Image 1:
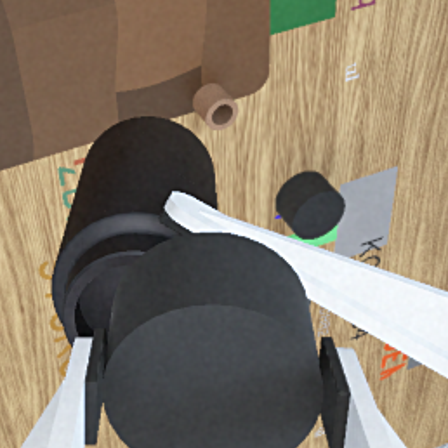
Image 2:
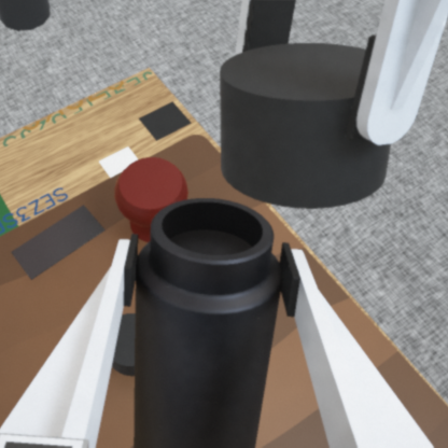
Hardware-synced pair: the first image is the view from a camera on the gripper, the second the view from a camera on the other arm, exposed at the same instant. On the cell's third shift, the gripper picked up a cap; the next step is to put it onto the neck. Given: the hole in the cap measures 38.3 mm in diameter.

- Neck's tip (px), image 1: (135, 319)
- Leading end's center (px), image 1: (209, 316)
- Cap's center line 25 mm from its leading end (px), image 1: (211, 389)
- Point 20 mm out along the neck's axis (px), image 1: (131, 362)
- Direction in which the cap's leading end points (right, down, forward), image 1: [0.06, -0.52, 0.85]
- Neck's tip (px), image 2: (212, 226)
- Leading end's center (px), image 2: (300, 167)
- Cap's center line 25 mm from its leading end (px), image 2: (307, 76)
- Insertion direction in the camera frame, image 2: [-0.02, 0.88, 0.48]
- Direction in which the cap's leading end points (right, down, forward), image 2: [0.07, 0.86, 0.51]
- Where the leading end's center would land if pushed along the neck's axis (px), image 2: (288, 245)
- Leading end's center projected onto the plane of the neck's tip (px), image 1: (207, 265)
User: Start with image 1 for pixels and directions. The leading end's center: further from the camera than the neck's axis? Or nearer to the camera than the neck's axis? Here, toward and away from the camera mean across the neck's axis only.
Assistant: Nearer
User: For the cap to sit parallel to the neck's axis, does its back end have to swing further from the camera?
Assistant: No
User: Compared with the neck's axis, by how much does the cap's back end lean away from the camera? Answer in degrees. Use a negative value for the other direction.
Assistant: 6
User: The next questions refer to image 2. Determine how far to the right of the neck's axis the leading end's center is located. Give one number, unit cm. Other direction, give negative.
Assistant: 2.3
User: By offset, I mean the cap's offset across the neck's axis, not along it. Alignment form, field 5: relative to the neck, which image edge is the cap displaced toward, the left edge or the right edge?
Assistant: Right edge
